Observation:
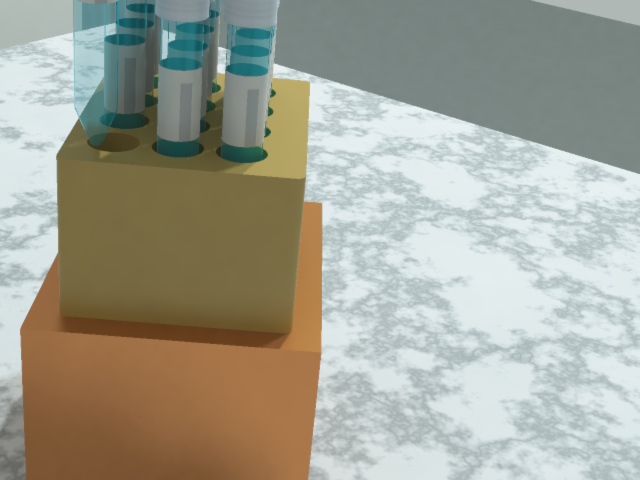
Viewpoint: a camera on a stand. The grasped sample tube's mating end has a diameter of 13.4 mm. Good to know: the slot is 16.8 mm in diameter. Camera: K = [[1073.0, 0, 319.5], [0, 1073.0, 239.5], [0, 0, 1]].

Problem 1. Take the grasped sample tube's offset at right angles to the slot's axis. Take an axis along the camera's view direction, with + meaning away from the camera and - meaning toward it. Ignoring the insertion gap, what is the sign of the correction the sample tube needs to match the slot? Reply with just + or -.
+
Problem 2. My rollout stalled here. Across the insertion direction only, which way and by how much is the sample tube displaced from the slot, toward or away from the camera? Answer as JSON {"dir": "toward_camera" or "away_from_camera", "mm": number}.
{"dir": "toward_camera", "mm": 5}
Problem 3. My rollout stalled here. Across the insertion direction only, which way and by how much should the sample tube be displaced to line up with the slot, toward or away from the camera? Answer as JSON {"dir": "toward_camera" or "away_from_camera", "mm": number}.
{"dir": "away_from_camera", "mm": 5}
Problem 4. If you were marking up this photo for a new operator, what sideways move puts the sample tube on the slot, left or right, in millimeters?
Right, 5 mm
